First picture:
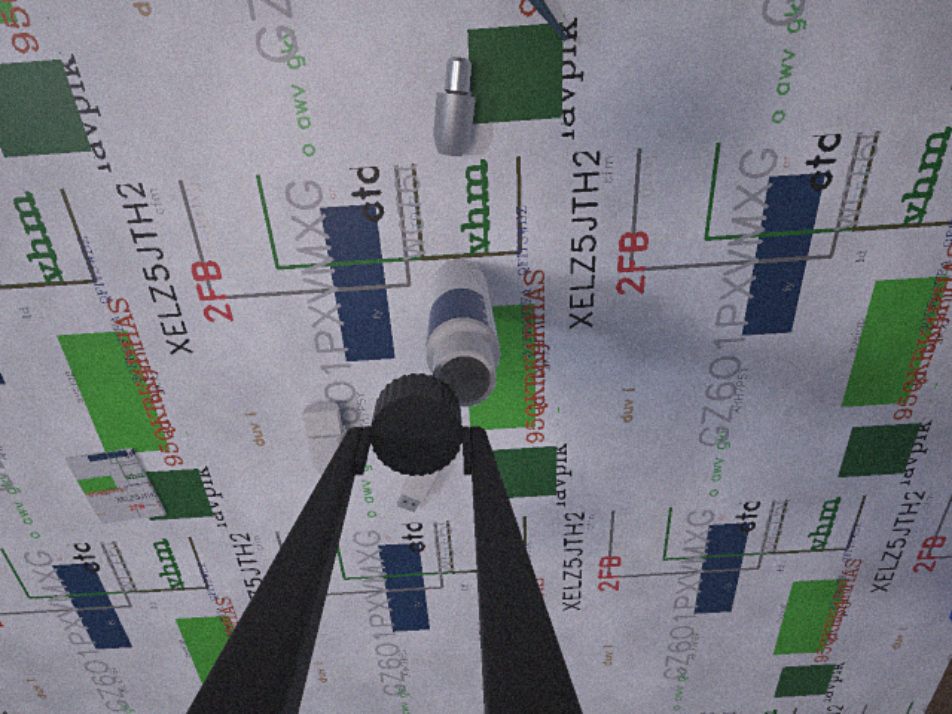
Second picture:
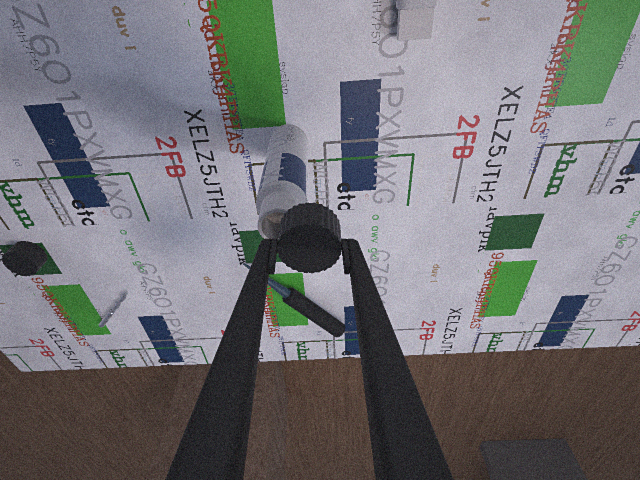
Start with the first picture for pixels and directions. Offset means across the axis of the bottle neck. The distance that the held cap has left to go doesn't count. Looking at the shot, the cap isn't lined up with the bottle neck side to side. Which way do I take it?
Right
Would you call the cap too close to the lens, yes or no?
No
